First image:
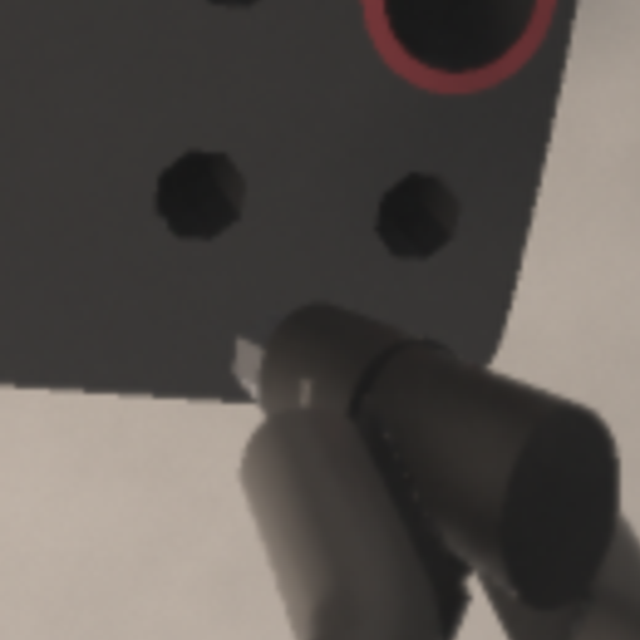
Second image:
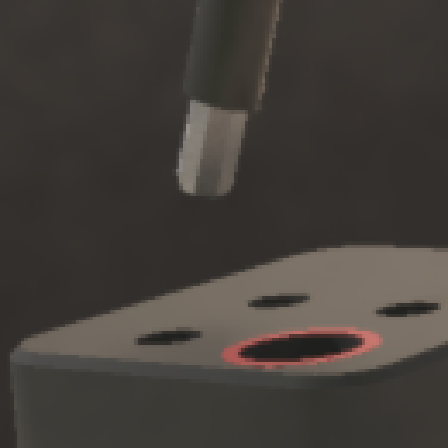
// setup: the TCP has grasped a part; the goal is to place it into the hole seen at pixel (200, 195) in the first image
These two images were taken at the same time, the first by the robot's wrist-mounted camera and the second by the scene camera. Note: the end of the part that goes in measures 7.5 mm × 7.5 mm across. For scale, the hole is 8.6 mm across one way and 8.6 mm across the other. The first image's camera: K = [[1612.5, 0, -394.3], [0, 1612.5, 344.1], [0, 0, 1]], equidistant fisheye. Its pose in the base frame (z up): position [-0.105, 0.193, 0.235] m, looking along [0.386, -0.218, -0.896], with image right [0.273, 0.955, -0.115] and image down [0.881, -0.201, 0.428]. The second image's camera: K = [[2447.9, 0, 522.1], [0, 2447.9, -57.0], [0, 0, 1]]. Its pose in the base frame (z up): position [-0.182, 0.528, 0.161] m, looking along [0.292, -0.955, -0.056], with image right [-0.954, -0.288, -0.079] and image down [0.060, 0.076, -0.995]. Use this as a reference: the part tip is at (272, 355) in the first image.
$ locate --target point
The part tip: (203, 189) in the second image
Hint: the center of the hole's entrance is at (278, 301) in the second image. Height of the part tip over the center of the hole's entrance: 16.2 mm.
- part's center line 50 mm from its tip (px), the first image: (491, 470)
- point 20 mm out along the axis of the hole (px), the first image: (253, 280)
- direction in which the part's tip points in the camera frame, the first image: [0.14, -0.12, 0.98]
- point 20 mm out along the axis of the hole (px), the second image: (266, 158)
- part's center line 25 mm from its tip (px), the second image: (236, 17)
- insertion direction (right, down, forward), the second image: [0.08, 1.00, 0.06]
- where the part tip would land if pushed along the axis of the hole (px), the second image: (213, 304)
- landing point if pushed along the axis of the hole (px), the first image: (229, 281)

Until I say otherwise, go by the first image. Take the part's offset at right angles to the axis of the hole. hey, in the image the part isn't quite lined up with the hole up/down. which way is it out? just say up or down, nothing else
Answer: down

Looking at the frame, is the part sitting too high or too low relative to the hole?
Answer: Too low

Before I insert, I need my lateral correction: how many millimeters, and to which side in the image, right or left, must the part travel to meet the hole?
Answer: 4 mm, left

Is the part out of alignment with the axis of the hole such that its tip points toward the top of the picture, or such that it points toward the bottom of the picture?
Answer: down

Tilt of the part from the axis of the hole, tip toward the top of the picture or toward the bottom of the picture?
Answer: down

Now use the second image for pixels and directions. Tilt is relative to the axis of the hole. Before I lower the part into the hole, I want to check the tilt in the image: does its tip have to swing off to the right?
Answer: Yes

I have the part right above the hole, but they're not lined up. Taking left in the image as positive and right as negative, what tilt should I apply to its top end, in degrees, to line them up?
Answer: 15°
